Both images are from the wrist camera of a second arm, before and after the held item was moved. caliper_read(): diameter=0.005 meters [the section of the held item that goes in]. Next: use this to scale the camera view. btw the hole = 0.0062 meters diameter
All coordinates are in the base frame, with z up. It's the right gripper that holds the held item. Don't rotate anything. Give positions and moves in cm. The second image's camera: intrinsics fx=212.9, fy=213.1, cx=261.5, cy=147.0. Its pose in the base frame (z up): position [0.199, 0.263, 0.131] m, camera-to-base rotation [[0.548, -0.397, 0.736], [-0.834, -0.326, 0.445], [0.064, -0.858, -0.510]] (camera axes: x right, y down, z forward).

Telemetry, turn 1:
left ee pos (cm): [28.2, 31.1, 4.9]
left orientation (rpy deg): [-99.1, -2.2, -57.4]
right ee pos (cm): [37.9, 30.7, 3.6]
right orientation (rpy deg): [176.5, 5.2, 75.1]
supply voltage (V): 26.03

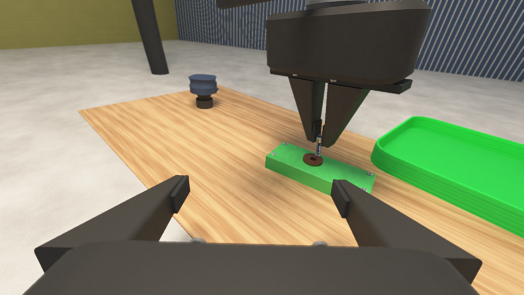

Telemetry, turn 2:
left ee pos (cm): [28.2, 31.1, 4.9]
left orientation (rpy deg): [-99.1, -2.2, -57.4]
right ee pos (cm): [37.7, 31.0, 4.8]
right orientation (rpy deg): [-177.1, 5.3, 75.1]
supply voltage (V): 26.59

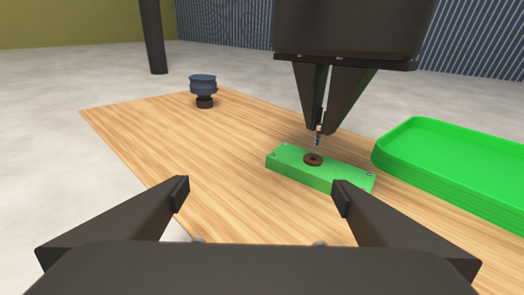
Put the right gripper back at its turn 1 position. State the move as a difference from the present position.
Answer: [0.2, -0.3, -1.2]
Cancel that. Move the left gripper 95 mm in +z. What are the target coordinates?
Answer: [28.2, 31.1, 14.4]
